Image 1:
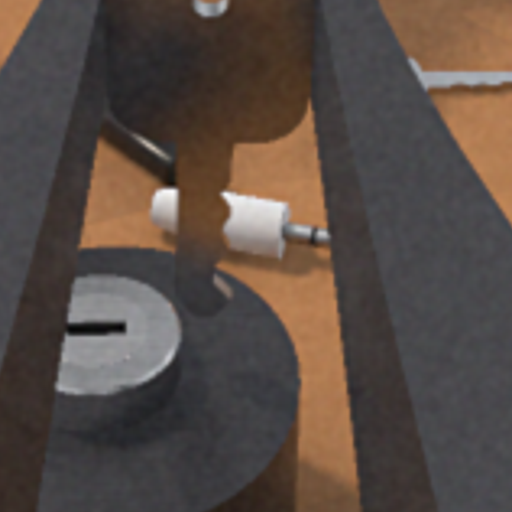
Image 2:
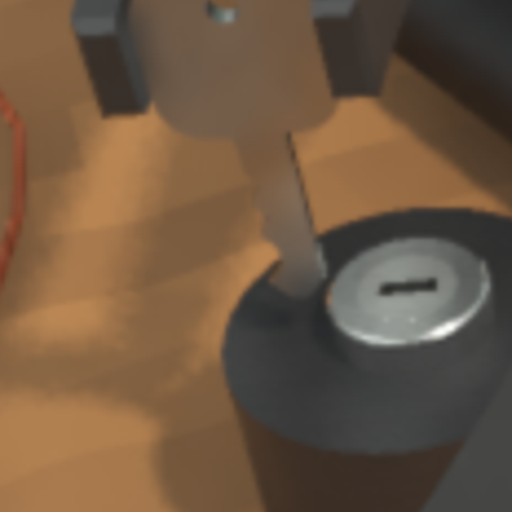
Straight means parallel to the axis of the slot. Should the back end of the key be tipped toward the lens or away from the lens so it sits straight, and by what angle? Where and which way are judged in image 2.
Toward the lens, 1.9°
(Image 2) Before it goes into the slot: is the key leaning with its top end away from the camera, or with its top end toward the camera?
away
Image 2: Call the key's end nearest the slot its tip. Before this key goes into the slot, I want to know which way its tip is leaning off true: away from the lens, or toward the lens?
Toward the lens
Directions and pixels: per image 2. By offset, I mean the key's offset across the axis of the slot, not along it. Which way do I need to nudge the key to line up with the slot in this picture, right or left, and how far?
Right, 13 mm
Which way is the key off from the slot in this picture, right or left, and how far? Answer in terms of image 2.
Left, 13 mm
